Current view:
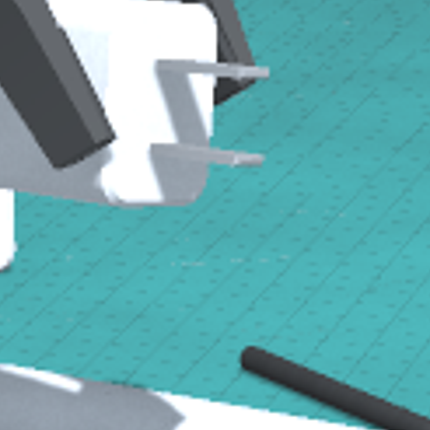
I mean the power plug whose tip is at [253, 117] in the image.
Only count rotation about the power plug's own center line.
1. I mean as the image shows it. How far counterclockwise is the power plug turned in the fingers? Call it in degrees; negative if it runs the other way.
-16

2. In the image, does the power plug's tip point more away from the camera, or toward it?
toward

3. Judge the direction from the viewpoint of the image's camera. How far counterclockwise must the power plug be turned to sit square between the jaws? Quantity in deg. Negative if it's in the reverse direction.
+16

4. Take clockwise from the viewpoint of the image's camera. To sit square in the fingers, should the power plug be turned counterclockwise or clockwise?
counterclockwise

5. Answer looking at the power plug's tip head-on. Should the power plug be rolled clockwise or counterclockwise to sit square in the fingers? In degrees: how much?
16° counterclockwise
